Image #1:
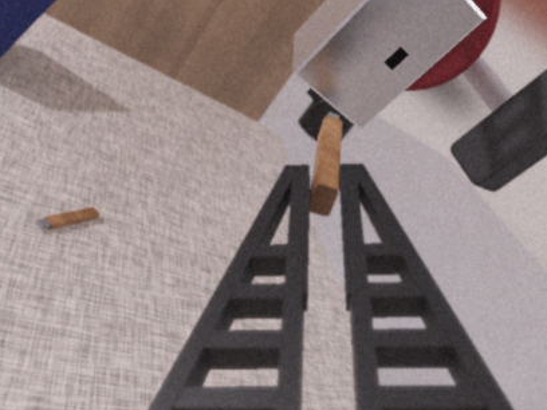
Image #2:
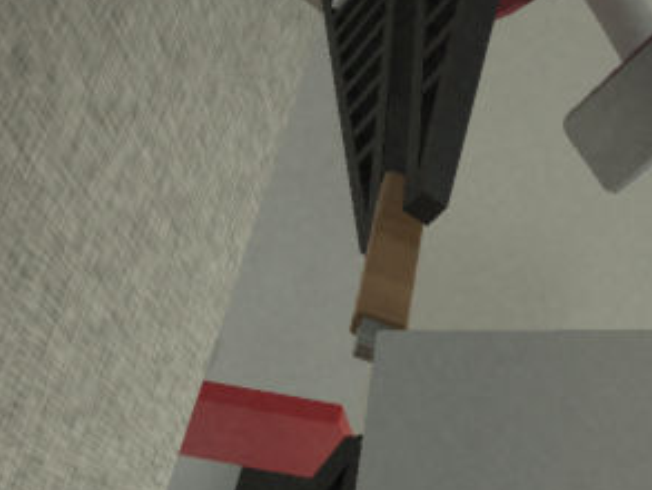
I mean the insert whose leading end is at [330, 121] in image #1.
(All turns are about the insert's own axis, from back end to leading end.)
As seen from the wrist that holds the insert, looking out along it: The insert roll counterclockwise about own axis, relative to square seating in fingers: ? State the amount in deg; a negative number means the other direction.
-18

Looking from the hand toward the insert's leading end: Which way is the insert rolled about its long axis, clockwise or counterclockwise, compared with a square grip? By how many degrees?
18° clockwise
